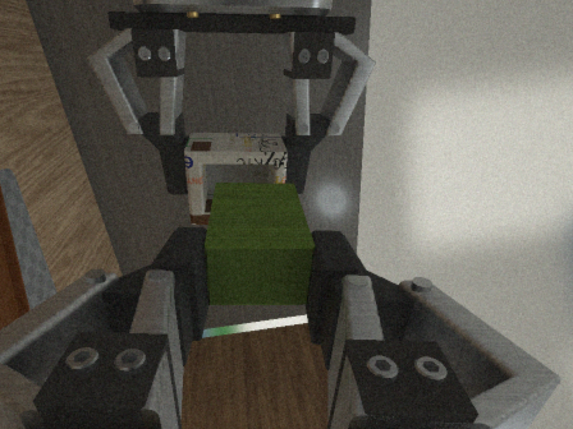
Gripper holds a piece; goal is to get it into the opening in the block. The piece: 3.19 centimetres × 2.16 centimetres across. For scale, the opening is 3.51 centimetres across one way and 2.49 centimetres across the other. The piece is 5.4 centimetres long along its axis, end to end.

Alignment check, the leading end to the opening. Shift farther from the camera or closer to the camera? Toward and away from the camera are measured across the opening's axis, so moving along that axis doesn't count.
Farther
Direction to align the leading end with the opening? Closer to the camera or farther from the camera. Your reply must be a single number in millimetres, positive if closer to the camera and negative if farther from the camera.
-3.2
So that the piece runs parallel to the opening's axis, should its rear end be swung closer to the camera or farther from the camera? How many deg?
Farther, 1.3°
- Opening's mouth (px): (238,190)
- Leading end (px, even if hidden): (254,207)
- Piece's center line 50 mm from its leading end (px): (258,270)
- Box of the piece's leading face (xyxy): [217, 183, 292, 228]
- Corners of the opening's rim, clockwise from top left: (201,165), (275,165), (272,213), (204,213)
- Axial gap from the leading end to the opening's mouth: 28.8 mm
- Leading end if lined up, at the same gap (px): (239,215)
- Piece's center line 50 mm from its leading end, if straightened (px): (262,273)
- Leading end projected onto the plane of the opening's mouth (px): (251,182)
